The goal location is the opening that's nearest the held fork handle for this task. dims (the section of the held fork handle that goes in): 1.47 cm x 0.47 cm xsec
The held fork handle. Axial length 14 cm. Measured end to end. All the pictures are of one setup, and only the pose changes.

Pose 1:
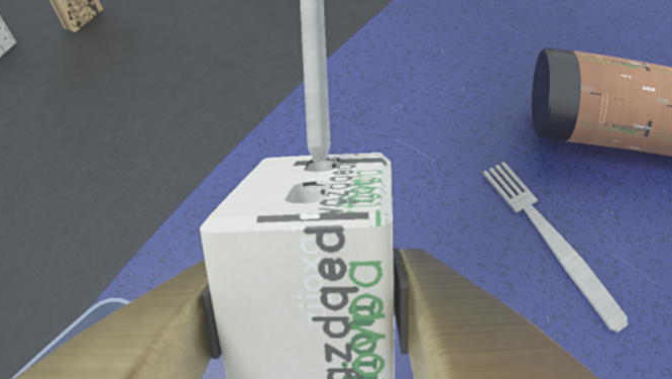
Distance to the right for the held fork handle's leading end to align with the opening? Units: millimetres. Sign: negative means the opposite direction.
0.6
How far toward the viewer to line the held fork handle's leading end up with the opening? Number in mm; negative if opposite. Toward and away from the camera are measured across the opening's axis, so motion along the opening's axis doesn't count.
-4.1
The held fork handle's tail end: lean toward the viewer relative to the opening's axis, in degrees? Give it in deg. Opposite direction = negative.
-8
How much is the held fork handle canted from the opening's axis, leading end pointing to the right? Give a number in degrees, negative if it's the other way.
-1
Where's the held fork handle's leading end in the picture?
[320, 160]

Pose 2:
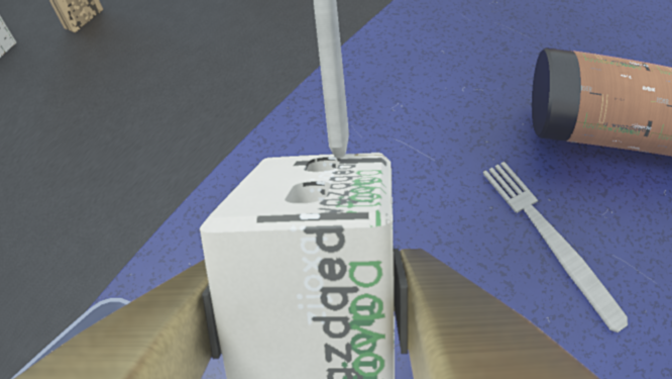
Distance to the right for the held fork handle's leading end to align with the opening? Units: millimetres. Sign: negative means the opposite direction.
-5.2
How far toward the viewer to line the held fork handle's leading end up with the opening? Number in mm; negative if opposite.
4.6
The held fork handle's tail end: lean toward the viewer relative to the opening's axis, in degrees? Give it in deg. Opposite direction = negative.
6
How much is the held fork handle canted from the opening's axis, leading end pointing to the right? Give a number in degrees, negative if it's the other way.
2
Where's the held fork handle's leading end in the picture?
[340, 153]

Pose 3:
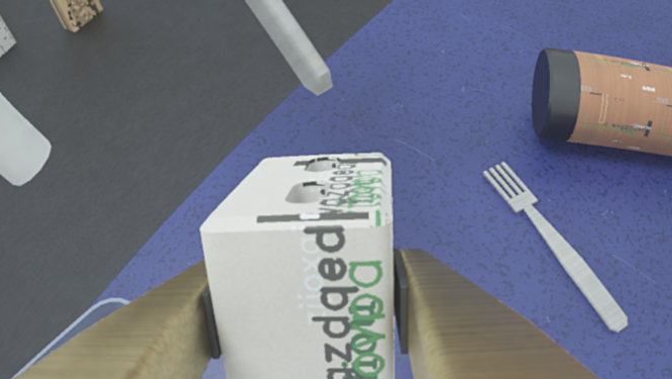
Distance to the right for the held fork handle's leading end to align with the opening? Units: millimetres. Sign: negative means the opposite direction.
-2.0
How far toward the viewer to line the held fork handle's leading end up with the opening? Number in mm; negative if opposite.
-2.6
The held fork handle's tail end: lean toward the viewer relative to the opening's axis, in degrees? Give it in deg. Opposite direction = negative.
-3
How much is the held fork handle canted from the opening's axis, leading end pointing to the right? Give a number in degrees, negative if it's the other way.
29
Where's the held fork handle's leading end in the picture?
[324, 91]

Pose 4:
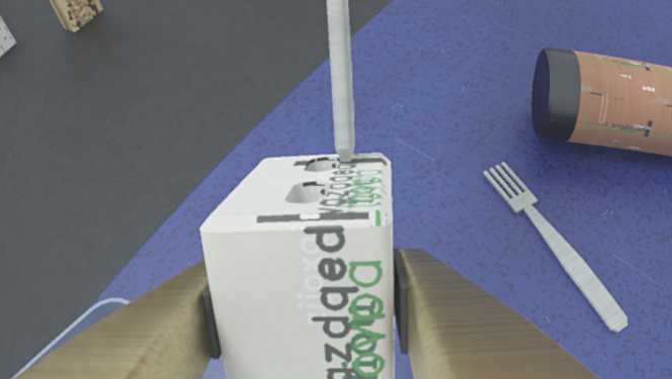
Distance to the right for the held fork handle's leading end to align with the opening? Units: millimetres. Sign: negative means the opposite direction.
-6.6
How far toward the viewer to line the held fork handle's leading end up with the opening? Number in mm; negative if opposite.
-0.8
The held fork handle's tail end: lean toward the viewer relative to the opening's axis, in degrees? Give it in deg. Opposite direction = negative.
-2
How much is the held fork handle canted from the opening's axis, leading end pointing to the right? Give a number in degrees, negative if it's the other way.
0
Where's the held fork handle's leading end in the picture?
[346, 158]

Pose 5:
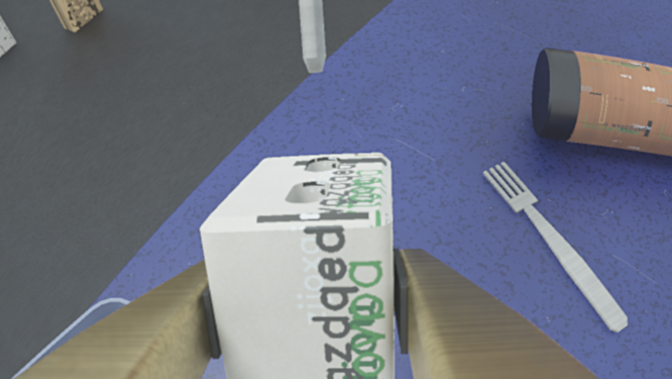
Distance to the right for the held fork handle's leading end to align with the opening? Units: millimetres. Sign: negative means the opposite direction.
0.0
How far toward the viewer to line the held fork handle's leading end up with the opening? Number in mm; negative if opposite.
0.0
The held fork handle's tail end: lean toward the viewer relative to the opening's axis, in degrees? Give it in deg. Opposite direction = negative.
0
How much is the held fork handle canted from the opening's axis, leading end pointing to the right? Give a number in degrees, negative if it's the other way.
0
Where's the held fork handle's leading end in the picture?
[315, 71]

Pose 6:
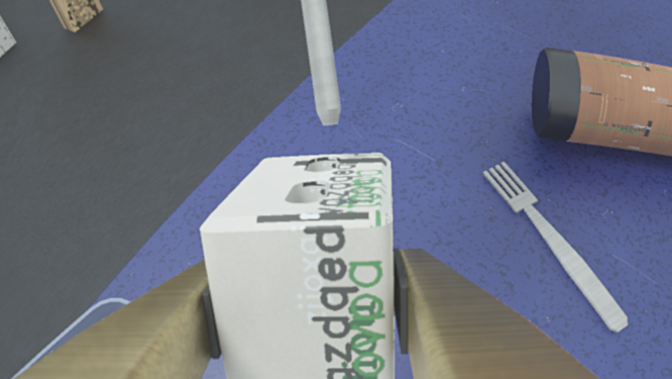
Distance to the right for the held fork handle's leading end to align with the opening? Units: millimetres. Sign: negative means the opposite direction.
-2.8
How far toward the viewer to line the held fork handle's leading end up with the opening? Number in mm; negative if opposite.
-3.4
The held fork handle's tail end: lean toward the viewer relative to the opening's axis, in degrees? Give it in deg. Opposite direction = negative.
-8
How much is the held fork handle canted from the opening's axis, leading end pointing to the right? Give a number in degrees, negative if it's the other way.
4
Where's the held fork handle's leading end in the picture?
[330, 124]

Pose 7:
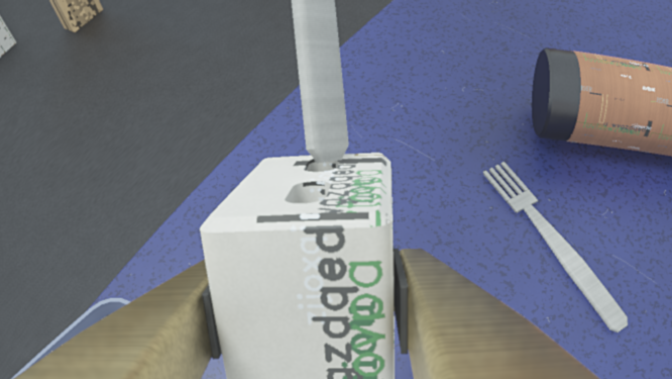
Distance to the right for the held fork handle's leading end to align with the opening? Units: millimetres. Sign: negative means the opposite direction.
-1.9
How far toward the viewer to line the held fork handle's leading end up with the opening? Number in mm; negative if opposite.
-0.2
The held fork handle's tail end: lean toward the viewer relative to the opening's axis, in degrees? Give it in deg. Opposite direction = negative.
-9
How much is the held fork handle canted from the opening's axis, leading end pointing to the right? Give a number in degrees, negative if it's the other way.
2
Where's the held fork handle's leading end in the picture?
[329, 161]

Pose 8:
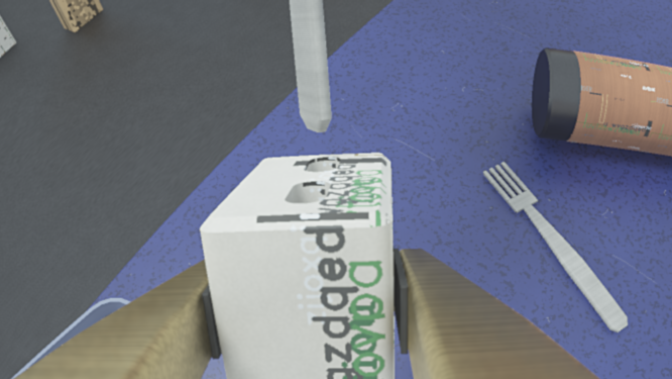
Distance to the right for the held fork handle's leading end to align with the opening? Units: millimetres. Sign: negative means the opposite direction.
1.0
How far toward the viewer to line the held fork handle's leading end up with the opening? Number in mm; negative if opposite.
6.7
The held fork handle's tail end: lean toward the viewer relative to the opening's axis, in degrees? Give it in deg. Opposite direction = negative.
4
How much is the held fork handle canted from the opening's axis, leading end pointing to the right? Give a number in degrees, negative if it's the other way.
1
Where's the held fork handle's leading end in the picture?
[316, 129]
